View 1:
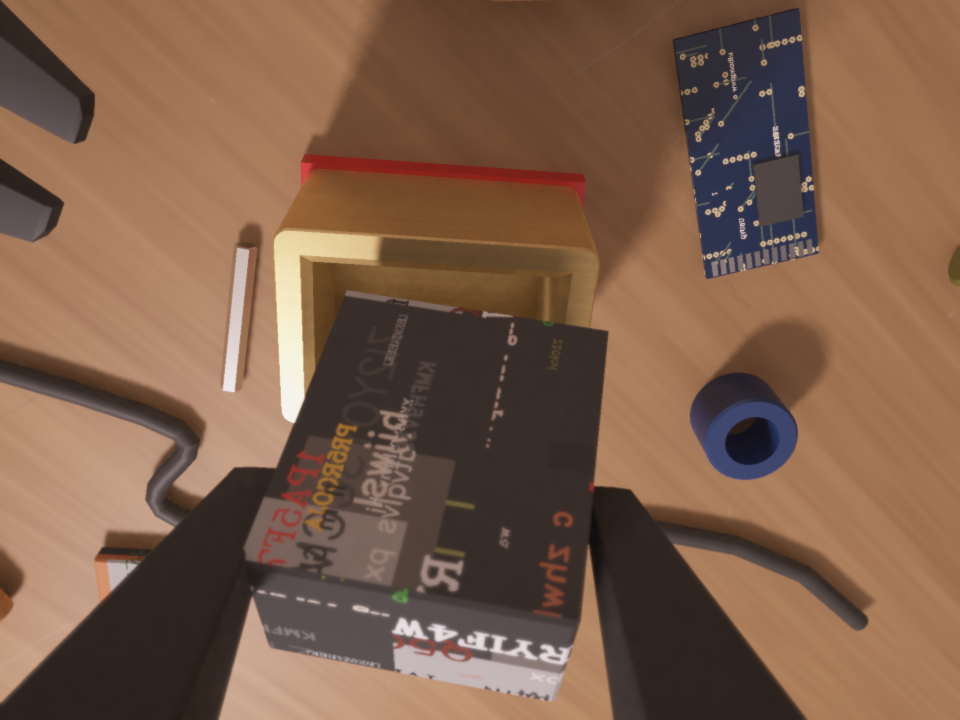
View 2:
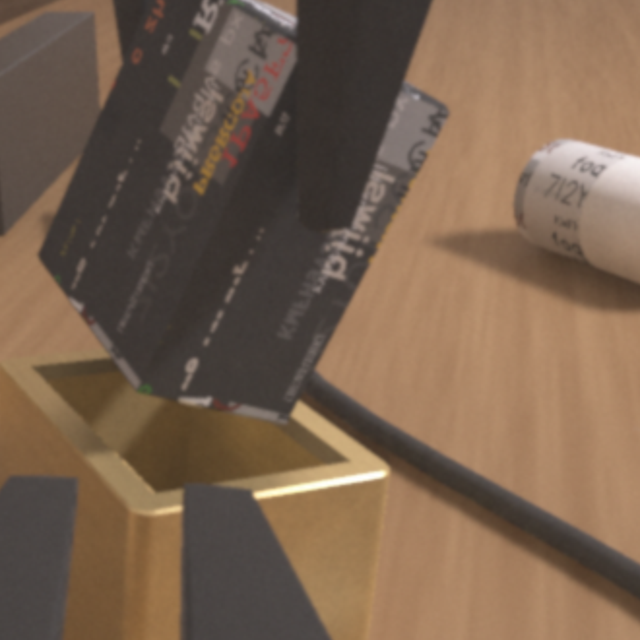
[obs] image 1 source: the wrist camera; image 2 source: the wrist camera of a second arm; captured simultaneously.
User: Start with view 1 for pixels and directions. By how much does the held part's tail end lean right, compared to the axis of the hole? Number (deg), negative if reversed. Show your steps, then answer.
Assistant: Leading end at [473, 360]
50 mm back along its center line: [414, 611]
If it were straight, that would be at [474, 544]
The difference has a component of 57.3 px left
At about 7.18 px/mm, that's 57.3 / 7.18 = 8.0 mm
Its tail end leans asin(8.0 / 50) = 9° that way, so its leading end points right
Final answer: -9
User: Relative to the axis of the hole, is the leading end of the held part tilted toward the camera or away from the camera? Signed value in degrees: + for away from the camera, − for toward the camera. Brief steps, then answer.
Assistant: If it were straight, the held part would be seen about 29° from end-on
It's seen about 49° from end-on
Its tail end leans 49 - 29 = 20° away from the camera, so its leading end points toward the camera
Final answer: -20
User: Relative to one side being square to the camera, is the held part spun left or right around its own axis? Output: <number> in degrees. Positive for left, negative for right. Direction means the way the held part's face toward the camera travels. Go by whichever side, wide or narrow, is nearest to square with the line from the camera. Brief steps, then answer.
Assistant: Across its leading end, its midline runs from [357, 342] to [592, 379]
Square to the camera, that would run from [357, 333] to [589, 388]
So it's rolled about 6° left
Final answer: 6
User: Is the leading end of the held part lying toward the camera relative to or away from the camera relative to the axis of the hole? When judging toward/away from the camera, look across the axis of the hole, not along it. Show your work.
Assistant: View 1: leading end at [473, 360], hole at [432, 341]
View 2: leading end at [153, 339], hole at [180, 410]
Let g be the gap along the axis, d the offset away from view 1's camera, and s the offset to the right in view 1
s ≈ 7.9 mm
In view 1 it looks 2.8 mm out along the axis: 0.47 g + 0.88 d - 0.04 s = 2.8
In view 2 it looks 11.2 mm out along the axis: 0.92 g + 0.19 d + 0.34 s = 11.2
Solving: g = 9.6 mm, d = -1.6 mm
Final answer: Toward
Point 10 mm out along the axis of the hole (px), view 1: [430, 367]
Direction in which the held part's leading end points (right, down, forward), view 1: [0.17, -0.74, 0.65]
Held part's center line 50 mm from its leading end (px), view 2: [289, 55]
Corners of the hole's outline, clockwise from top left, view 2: [45, 369], [195, 352], [333, 457], [161, 485]
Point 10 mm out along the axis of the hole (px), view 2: [184, 352]
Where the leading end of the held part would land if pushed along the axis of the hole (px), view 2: [150, 393]
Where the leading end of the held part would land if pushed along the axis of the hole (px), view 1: [473, 336]
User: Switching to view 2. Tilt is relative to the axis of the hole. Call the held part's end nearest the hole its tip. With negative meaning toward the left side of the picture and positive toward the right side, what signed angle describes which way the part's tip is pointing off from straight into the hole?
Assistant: -21°
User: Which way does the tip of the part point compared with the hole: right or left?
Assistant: Left
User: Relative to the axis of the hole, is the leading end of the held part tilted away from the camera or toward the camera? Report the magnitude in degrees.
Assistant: Toward, 1 degree
